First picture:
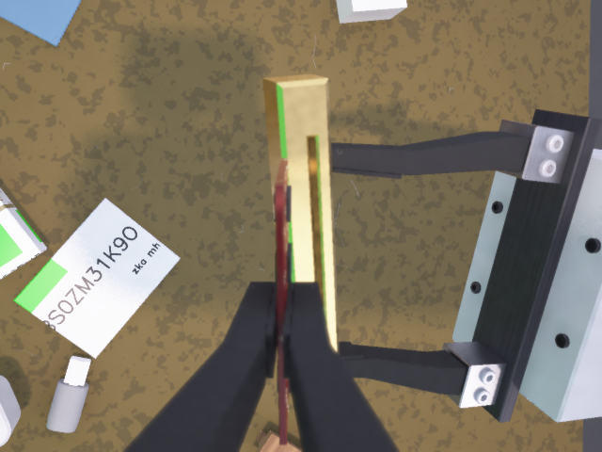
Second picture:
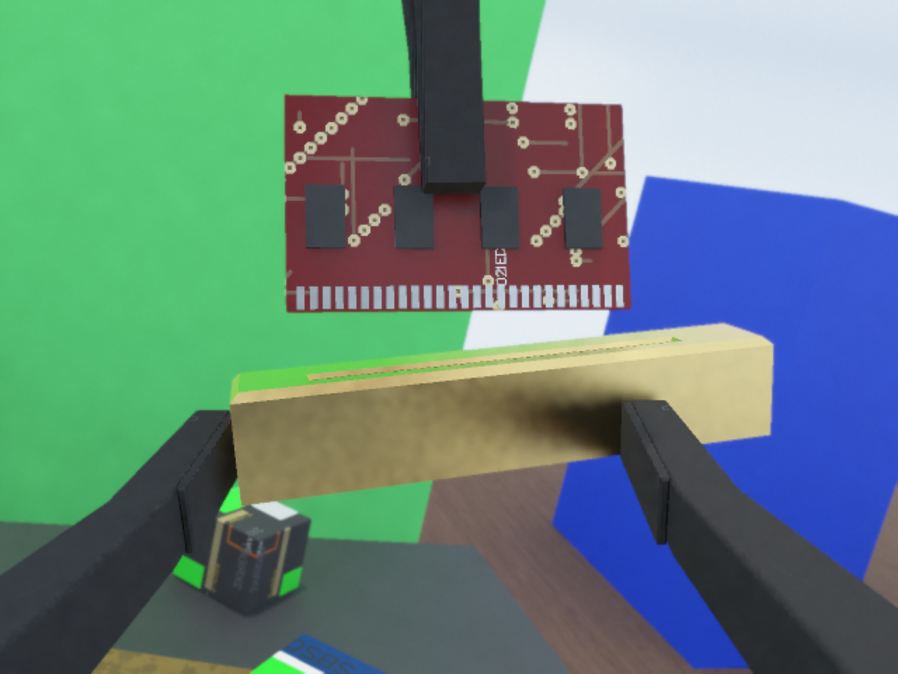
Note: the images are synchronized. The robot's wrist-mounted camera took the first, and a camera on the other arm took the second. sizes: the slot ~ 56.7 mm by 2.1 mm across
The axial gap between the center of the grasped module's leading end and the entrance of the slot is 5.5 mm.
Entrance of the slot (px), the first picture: [317, 240]
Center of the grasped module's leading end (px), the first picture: [285, 265]
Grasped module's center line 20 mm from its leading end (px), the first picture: [283, 295]
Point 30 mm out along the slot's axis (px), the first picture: [360, 286]
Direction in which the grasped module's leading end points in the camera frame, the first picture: [0.00, -0.27, 0.96]
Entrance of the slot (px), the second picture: [501, 357]
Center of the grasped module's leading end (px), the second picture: [463, 311]
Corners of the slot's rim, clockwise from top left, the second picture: [315, 375], [668, 338], [674, 340], [316, 378]
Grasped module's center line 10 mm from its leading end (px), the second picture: [461, 249]
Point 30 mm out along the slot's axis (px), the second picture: [494, 154]
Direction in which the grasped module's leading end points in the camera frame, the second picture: [0.03, 1.00, -0.08]
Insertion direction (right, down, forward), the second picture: [0.05, 0.98, 0.22]
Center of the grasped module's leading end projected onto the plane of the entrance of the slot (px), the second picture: [465, 344]
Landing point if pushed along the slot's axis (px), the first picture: [280, 257]

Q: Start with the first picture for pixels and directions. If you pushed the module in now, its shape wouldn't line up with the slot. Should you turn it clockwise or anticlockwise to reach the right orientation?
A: Turn it anticlockwise.

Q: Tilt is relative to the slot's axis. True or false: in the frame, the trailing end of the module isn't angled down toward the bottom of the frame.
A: True

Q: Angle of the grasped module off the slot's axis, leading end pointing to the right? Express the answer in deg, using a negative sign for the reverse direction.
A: 17

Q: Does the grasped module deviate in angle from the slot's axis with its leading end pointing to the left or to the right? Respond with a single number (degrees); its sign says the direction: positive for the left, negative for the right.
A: -17

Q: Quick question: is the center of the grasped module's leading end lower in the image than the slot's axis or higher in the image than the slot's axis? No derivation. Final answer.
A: Lower

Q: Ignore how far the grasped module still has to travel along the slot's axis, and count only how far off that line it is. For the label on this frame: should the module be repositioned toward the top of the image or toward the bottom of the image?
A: Top

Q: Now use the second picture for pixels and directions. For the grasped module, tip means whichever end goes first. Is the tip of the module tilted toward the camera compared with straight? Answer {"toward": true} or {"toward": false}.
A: {"toward": true}

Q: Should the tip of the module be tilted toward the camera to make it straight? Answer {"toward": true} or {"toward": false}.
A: {"toward": false}

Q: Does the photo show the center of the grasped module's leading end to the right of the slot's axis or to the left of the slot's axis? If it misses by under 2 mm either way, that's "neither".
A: Left

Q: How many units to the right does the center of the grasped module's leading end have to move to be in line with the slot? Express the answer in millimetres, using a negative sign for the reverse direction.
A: 5.7

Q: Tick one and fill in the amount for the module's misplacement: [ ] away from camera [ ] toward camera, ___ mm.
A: Away from camera, 9.7 mm
